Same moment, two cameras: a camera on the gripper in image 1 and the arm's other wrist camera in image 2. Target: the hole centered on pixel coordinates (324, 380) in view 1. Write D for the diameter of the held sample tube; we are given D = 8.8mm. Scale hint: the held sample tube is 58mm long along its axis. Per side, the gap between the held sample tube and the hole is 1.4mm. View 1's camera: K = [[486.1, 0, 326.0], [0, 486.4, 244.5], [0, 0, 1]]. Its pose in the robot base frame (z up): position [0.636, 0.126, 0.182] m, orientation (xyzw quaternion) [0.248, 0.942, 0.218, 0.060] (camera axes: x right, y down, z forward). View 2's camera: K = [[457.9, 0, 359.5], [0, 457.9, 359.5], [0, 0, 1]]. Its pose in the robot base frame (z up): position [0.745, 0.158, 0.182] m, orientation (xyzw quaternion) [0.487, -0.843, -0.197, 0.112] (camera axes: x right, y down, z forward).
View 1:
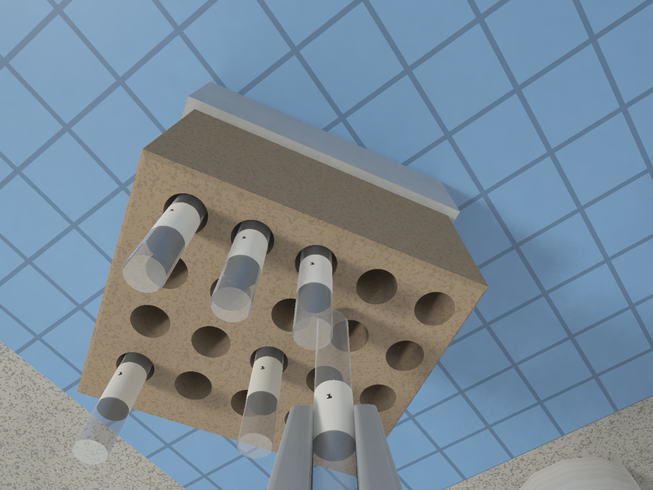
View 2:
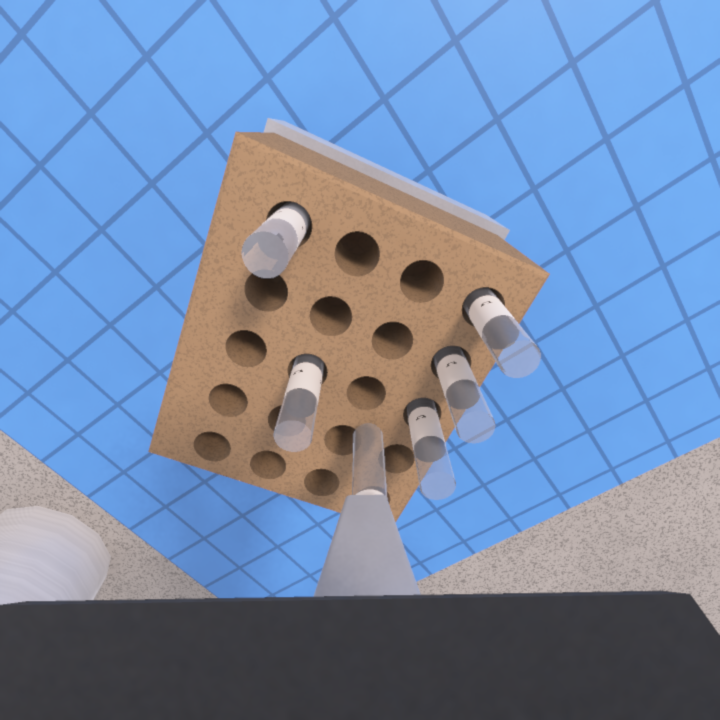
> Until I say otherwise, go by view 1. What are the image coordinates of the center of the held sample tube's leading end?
[332, 321]
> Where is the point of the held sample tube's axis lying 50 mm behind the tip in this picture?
[334, 474]
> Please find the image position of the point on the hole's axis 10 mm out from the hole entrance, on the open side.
[324, 404]
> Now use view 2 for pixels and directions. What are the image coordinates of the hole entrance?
[286, 420]
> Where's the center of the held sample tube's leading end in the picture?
[368, 434]
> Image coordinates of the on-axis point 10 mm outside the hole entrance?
[281, 440]
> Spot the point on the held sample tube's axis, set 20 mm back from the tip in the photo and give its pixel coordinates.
[369, 479]
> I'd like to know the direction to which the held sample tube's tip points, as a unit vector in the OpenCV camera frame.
[0.00, -0.44, 0.90]
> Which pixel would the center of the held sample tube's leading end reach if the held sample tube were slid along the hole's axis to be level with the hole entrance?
[367, 426]
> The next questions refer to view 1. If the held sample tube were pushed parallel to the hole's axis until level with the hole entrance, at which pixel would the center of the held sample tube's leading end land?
[332, 314]
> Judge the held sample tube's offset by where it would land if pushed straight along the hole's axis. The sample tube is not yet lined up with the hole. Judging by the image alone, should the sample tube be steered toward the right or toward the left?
Toward the left
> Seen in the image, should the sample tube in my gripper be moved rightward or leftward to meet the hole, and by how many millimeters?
Leftward, 2.3 mm
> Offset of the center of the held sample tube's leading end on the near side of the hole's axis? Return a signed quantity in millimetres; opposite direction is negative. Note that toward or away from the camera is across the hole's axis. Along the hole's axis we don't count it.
24.9
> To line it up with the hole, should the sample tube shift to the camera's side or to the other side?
the other side
